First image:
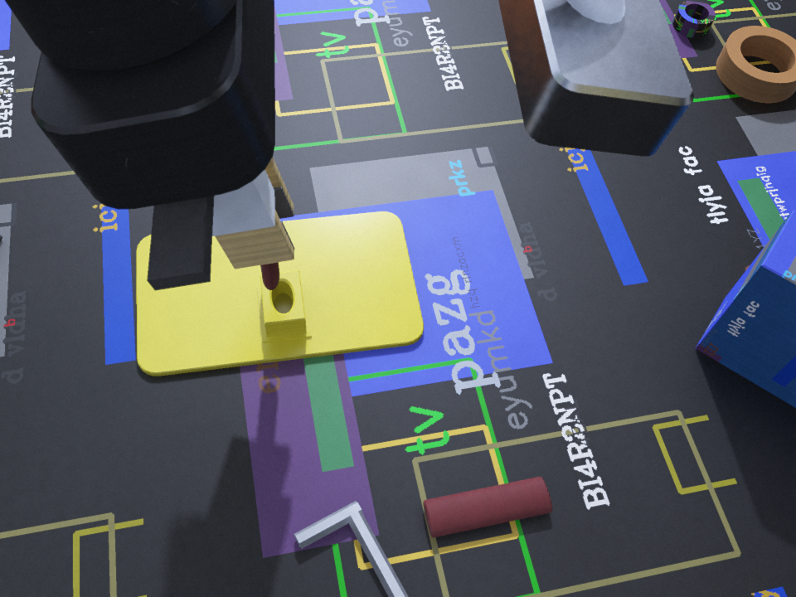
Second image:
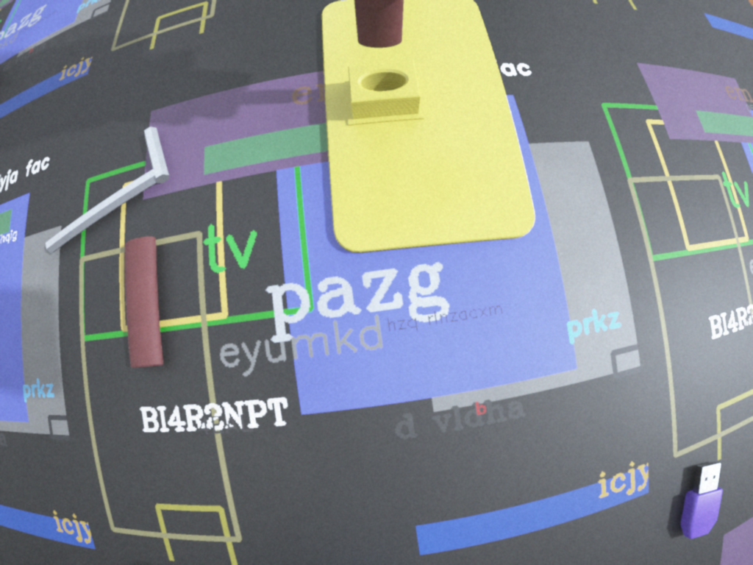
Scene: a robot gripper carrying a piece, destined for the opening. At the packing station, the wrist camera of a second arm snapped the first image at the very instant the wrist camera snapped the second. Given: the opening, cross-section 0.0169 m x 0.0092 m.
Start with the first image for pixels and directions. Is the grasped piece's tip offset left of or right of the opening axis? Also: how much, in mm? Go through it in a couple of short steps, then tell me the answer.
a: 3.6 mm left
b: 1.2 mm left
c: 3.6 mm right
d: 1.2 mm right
Bottom at (271, 275), opening at (282, 296)
Gap along the axis ≈ 17.6 mm
Pushed straight in, it lands at (274, 298)
Its miss has a component of 8.5 px left
Scale that way ≈ 2.36 px/mm
Offset = 8.5 / 2.36 = 3.6 mm
Answer: a

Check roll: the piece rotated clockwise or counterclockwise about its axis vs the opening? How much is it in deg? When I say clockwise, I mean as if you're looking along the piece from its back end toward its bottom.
5° clockwise

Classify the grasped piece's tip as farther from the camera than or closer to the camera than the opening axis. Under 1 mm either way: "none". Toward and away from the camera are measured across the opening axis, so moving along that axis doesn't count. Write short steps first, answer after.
The first image: bottom at (271, 275), opening at (282, 296)
The second image: bottom at (379, 41), opening at (383, 80)
Let g be the gap along the axis, d the offset away from the first image's camera, and s the offset to the right in the first image
s ≈ -3.6 mm
In the first image it looks 8.8 mm out along the axis: 0.53 g + 0.85 d + 0.01 s = 8.8
In the second image it looks -1.0 mm across the axis (right is positive): 0.99 d + 0.11 s = -1.0
Solving: g = 17.7 mm, d = -0.6 mm
Answer: none

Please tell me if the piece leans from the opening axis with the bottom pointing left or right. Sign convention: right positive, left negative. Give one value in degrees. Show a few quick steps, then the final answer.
Bottom at (271, 275)
10 mm back along its center line: (269, 261)
If it were straight, that would be at (269, 261)
The difference has a component of 0.0 px left
At about 2.54 px/mm, that's 0.0 / 2.54 = 0.0 mm
Its back end leans asin(0.0 / 10) = 0° that way
Answer: 0
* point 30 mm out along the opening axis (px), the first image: (277, 256)
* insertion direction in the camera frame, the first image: [-0.06, 0.53, 0.85]
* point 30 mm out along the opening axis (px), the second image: (382, 23)
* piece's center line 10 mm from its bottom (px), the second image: (379, 21)
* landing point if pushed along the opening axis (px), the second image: (380, 72)
